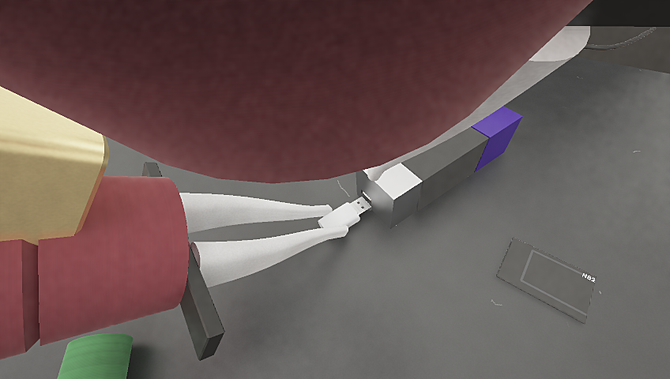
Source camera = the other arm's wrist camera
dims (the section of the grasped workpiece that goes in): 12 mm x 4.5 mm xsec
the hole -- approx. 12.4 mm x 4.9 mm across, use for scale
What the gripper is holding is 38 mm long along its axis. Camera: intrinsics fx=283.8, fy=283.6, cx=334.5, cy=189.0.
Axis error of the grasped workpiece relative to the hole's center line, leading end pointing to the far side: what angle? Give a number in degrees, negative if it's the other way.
-1.6

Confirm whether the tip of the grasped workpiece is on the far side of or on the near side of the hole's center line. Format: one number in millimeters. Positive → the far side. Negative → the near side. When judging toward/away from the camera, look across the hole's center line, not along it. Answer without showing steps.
2

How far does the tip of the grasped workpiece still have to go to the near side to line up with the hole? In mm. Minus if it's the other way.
2

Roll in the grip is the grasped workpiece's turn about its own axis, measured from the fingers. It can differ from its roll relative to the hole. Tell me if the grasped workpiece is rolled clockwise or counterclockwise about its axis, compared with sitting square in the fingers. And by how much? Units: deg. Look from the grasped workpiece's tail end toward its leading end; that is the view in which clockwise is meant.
Can't tell exactly from this view: somewhere between 23.0° clockwise and 6.0° counterclockwise. A closer look or another angle would help.

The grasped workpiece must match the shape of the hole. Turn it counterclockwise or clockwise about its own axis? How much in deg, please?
Can't tell exactly from this view: somewhere between 21.0° clockwise and 9.0° counterclockwise. I'd look again from closer, or from another side.

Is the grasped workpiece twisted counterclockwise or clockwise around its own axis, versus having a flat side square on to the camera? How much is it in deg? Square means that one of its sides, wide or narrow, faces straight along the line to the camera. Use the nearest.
Unclear from this view: probably between 8.0° counterclockwise and 37.0° counterclockwise. I'd look again from closer, or from another side.

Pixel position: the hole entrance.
[366, 196]

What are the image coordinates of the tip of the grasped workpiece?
[366, 202]

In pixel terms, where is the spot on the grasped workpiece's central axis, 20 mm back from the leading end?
[344, 216]

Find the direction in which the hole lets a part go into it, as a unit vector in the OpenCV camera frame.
[0.83, -0.49, 0.28]

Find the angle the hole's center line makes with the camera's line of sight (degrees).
68.9

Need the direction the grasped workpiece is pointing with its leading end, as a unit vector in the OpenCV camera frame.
[0.83, -0.49, 0.26]

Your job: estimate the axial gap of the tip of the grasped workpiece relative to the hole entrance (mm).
2

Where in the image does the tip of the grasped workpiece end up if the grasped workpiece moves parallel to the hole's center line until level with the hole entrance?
[368, 201]
